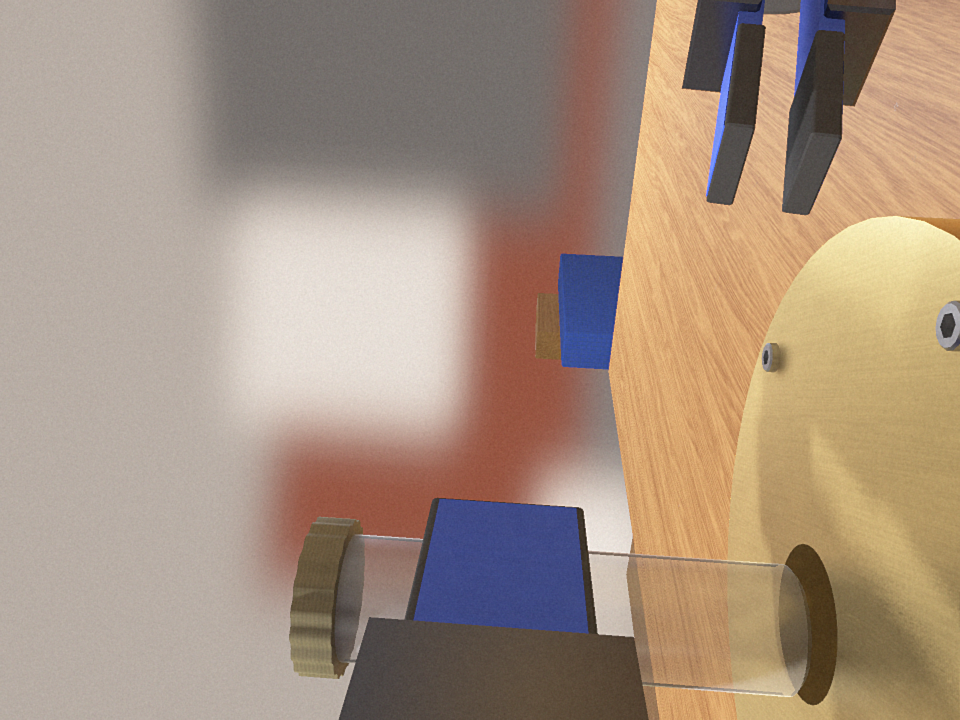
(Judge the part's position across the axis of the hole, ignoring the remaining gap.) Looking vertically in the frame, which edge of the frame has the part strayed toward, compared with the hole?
The bottom edge

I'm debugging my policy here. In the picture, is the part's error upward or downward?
Downward

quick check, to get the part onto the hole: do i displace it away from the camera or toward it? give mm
toward the camera, 4.4 mm

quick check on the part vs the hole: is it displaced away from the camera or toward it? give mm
away from the camera, 4.4 mm

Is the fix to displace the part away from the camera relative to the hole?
No
